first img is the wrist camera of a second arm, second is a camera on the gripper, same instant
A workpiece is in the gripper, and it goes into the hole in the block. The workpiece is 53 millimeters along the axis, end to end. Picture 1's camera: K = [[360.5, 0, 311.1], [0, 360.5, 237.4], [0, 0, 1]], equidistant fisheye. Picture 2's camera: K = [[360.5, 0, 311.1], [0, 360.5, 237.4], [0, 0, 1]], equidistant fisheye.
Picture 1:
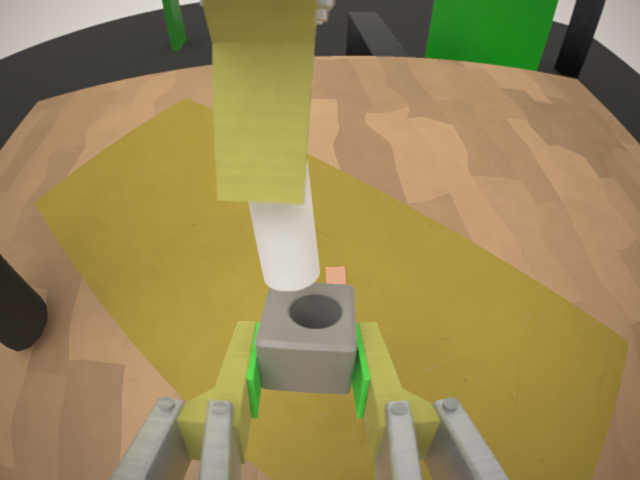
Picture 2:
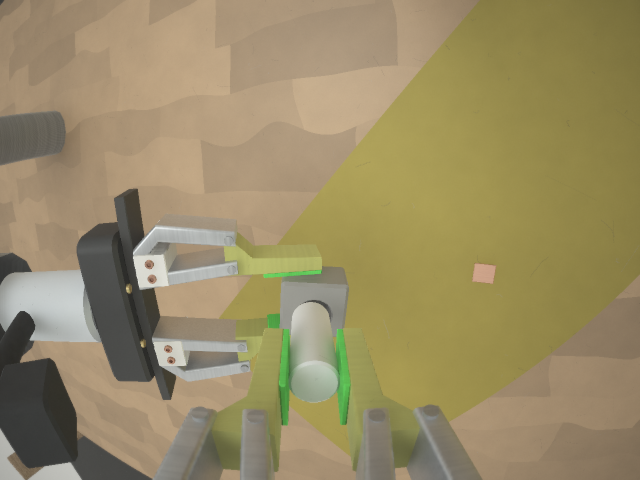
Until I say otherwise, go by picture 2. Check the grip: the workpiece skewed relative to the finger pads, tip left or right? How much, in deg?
1 deg left

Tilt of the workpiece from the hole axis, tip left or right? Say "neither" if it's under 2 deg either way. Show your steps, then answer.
Tip at (310, 318)
50 mm back along its center line: (314, 378)
If it were straight, that would be at (312, 391)
The difference has a component of 2.0 px right
At about 2.93 px/mm, that's 2.0 / 2.93 = 0.7 mm
Its tail end leans asin(0.7 / 50) = 1° that way, so its tip points left
Answer: neither

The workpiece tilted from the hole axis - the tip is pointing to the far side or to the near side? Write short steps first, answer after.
If it were straight, the workpiece would be seen about 31° from end-on
It's seen about 24° from end-on
Its tail end leans 31 - 24 = 7° to the near side, so its tip points to the far side
Answer: Far side

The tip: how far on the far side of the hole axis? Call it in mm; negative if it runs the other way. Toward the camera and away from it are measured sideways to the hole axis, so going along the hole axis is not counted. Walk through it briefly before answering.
Picture 2: tip at (310, 318), hole at (314, 316)
Picture 1: tip at (292, 276), hole at (315, 309)
Let g be the gap along the axis, d the offset away from picture 2's camera, and s the offset to the right in picture 2
s ≈ -1.7 mm
In picture 2 it looks 1.1 mm out along the axis: 0.51 g + 0.86 d + 0.01 s = 1.1
In picture 1 it looks 9.9 mm out along the axis: 0.76 g + 0.04 d + 0.65 s = 9.9
Solving: g = 14.9 mm, d = -7.5 mm
Answer: -7.5
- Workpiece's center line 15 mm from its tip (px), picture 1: (285, 233)
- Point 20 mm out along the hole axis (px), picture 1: (317, 259)
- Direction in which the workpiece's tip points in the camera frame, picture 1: [0.10, 0.87, 0.48]
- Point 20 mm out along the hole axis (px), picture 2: (315, 337)
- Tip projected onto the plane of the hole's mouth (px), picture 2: (310, 303)
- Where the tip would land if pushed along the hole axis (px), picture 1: (292, 312)
